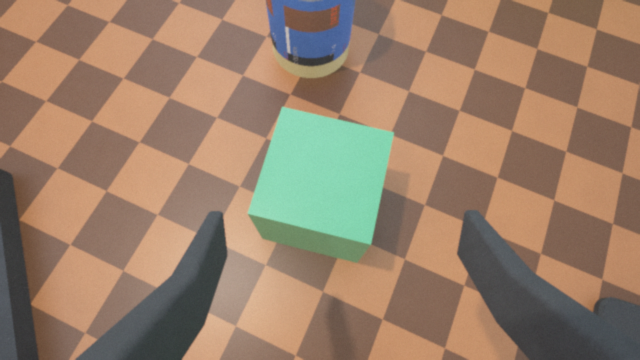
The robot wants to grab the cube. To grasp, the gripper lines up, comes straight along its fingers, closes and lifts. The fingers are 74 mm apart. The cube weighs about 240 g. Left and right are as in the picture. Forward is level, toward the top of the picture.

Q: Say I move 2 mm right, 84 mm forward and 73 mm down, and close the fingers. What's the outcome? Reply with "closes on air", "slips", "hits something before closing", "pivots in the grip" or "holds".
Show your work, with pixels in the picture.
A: Open fingertips: (267, 114) and (399, 114)
Their height above the table: 66 mm
Way in: clear.
The fingers overlap it by 7 mm from their tips.
They meet a corner or a slope.
That's too steep for friction to hold.
Answer: slips

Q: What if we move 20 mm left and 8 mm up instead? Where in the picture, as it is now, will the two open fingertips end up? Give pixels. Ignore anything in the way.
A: (150, 228) and (403, 227)

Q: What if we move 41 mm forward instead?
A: (235, 118) and (446, 118)
